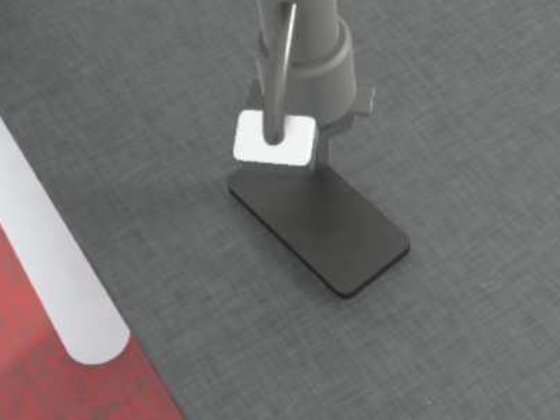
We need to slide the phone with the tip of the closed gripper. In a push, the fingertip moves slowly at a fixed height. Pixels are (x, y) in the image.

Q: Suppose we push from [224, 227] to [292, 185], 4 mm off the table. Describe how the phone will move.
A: It slides, and turns clockwise by about 25° (seen from above).
